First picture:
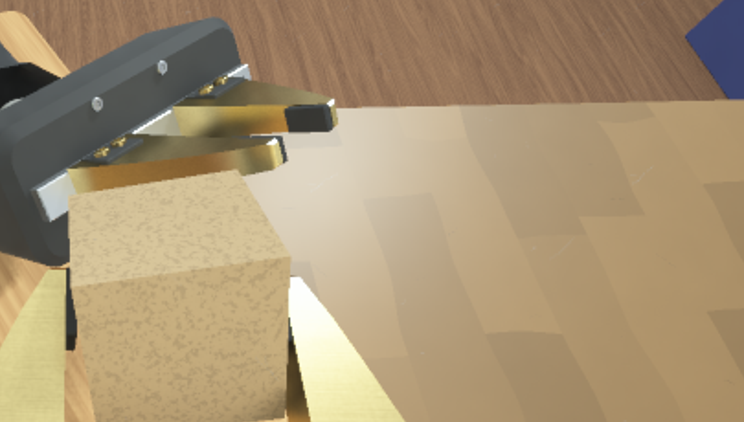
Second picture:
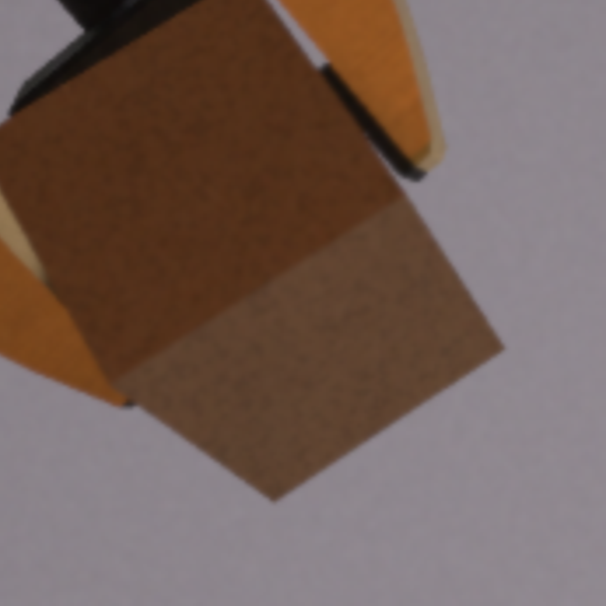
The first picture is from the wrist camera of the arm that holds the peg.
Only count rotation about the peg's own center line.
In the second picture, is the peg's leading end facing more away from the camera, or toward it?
Toward

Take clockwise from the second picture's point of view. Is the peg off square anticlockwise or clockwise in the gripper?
Clockwise

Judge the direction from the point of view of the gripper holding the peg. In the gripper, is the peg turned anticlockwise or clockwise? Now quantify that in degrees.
Anticlockwise, 12°
